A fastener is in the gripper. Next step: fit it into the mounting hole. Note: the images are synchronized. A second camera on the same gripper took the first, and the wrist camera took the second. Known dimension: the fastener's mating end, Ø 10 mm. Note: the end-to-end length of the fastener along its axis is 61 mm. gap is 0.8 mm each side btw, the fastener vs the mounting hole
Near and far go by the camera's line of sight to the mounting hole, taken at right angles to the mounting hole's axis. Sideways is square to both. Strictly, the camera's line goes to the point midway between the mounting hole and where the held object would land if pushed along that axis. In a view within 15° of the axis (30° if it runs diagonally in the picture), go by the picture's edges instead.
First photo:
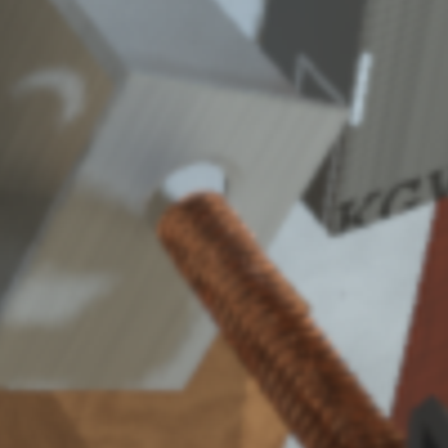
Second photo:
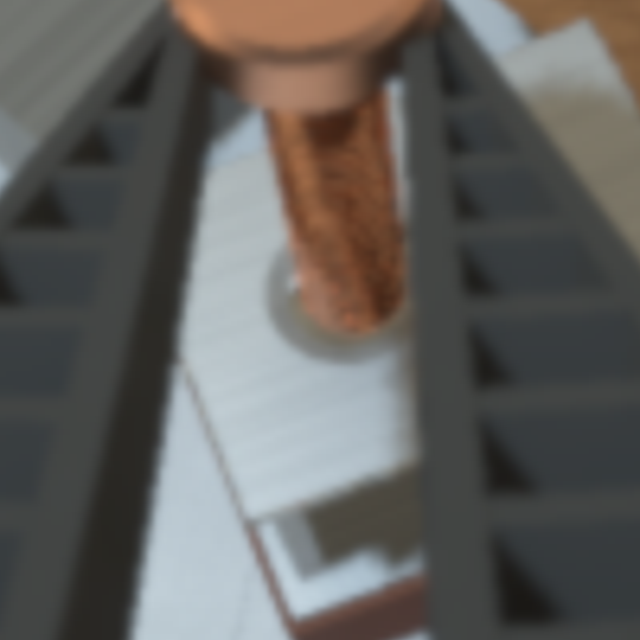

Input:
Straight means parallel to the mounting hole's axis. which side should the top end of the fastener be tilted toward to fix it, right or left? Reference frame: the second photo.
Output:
left
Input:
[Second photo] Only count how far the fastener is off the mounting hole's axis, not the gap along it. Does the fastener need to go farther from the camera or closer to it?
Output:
Farther from the camera, by 1.3 mm.
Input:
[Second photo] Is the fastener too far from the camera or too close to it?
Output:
Too close to the camera, by 1.3 mm.
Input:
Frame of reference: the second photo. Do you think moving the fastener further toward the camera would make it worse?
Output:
Yes
